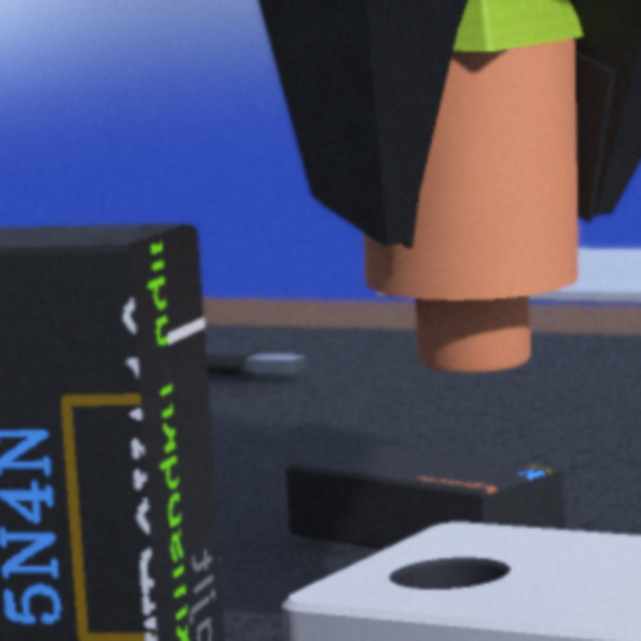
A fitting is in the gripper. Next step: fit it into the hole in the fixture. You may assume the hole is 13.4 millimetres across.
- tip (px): (474, 360)
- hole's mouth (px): (450, 573)
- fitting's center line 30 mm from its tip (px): (467, 104)
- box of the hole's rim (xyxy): [394, 558, 505, 588]
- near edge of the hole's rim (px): (450, 588)
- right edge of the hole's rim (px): (505, 569)
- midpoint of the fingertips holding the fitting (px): (463, 211)
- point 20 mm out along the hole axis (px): (441, 409)
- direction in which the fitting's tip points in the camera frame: [0.01, 0.99, 0.15]
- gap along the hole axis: 26.8 mm
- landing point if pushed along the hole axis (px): (485, 583)
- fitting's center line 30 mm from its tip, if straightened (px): (460, 103)

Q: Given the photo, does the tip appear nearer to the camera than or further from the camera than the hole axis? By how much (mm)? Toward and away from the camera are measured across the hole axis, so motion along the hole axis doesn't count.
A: nearer, 6.0 mm

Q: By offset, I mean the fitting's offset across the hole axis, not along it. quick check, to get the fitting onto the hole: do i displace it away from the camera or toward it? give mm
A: away from the camera, 6.0 mm

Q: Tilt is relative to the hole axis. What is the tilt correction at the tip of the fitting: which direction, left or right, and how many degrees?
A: Right, 2°

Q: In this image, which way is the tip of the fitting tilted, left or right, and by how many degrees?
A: Left, 2 degrees
